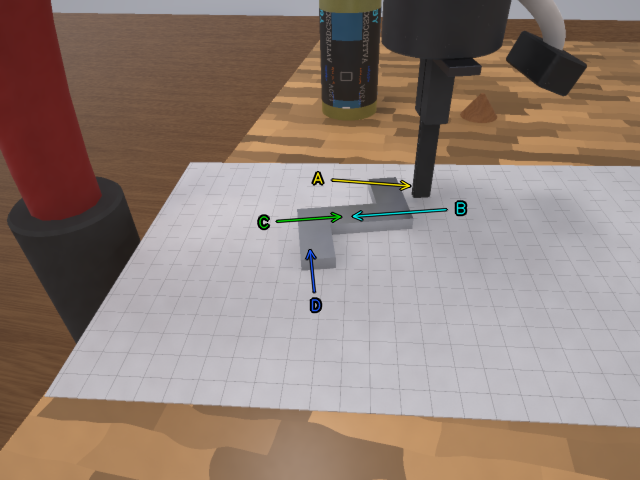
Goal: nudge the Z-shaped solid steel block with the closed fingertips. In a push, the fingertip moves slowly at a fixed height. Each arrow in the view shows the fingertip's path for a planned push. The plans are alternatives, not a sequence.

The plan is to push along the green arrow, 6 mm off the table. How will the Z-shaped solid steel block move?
It slides along with almost no turn.

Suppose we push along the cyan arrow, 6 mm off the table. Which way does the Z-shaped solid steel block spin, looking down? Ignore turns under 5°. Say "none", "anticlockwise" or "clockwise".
none
